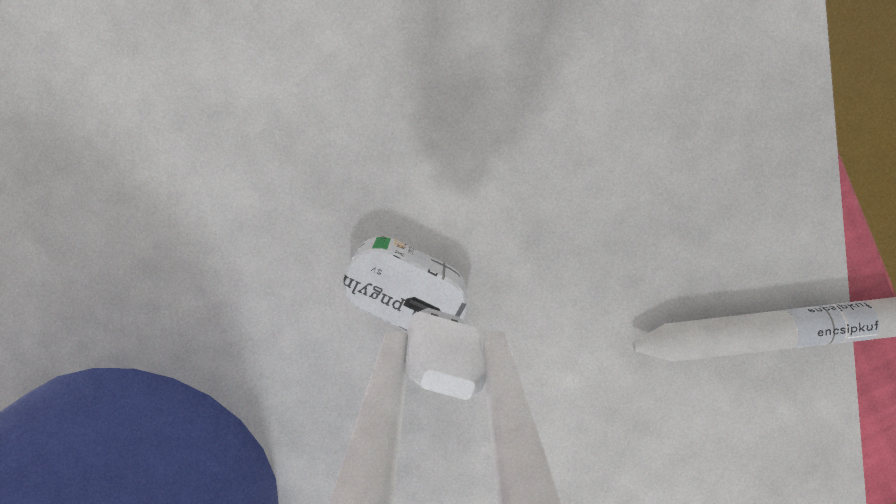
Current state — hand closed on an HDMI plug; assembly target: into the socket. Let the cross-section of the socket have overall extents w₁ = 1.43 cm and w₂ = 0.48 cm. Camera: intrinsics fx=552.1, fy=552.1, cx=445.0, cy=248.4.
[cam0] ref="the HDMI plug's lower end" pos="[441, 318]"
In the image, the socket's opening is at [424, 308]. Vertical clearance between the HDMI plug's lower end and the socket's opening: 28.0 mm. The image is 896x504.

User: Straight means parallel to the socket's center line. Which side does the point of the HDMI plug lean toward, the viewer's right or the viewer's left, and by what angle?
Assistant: The viewer's left, 2.9°
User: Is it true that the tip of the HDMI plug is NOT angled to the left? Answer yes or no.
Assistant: no
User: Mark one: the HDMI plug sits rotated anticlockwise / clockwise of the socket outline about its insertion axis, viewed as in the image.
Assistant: anticlockwise
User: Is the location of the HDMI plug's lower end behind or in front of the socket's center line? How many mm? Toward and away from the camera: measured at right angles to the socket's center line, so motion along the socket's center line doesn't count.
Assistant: In front, 9.8 mm
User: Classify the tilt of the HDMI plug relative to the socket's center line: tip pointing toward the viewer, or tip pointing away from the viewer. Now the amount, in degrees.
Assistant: Away, 2.0°
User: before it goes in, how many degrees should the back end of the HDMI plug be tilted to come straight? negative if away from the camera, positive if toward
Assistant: -2.0°
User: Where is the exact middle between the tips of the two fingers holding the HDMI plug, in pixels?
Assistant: [445, 344]
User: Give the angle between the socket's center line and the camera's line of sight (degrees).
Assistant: 24.4°
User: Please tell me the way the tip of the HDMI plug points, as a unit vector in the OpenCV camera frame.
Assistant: [-0.05, -0.28, 0.96]
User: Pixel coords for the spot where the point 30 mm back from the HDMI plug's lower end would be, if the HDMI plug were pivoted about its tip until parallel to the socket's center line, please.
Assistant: [439, 370]
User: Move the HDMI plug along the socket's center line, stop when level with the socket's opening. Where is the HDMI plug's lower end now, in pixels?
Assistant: [442, 283]
